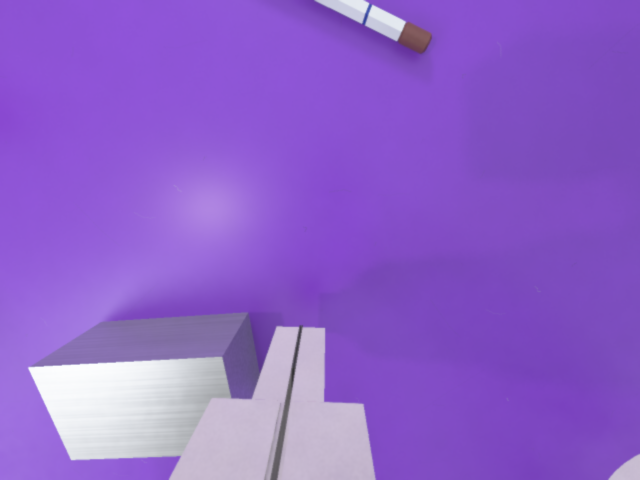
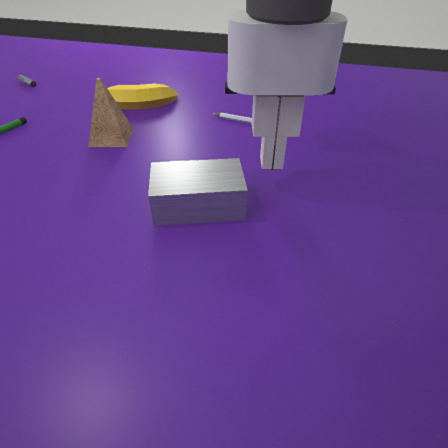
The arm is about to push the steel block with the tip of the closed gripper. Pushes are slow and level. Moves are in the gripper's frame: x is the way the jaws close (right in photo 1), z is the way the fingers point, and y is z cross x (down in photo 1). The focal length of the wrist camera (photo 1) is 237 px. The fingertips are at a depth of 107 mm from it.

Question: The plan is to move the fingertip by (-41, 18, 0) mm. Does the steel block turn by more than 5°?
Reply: No

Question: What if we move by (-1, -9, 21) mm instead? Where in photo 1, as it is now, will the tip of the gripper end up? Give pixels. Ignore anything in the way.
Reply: (303, 305)

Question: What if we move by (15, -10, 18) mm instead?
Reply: (333, 308)

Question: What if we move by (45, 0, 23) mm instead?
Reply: (388, 321)

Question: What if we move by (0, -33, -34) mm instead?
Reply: (287, 329)
